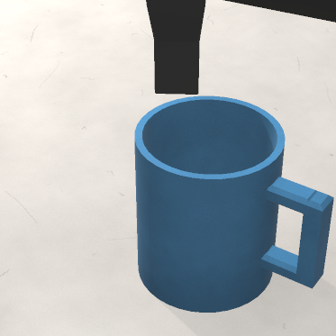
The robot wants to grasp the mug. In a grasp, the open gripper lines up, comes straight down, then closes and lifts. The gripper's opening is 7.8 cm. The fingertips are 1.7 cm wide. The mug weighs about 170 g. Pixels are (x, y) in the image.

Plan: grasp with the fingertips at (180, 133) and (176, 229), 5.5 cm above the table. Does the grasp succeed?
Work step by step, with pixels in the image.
Way in: clear.
The fingers overlap it by 2.5 cm from their tips.
Width at the pads: 6.7 cm
Once gripped, the pads press on it about 10° from head-on.
Weight: about 170 g
Center of mass: (218, 216), 2.1 cm horizontally from the middle of where it's gripped
The pads can hold that.
Answer: Yes.
